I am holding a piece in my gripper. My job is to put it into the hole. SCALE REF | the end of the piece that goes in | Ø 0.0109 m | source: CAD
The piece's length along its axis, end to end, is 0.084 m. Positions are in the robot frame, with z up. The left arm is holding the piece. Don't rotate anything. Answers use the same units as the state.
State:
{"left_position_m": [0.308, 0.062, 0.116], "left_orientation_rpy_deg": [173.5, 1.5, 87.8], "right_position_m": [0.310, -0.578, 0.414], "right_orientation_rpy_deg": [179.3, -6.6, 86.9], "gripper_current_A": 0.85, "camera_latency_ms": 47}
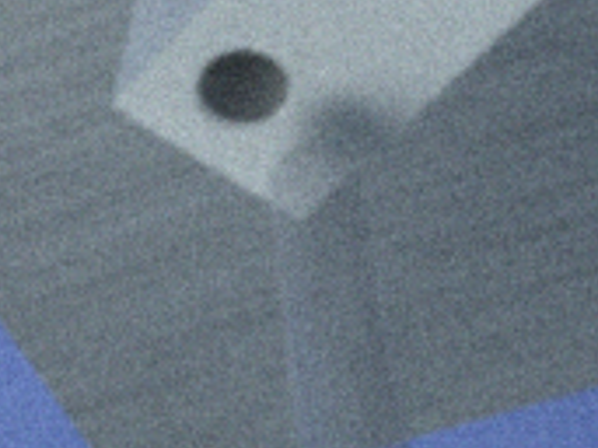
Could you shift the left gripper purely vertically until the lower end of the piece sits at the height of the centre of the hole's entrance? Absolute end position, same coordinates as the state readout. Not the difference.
[0.308, 0.062, 0.106]
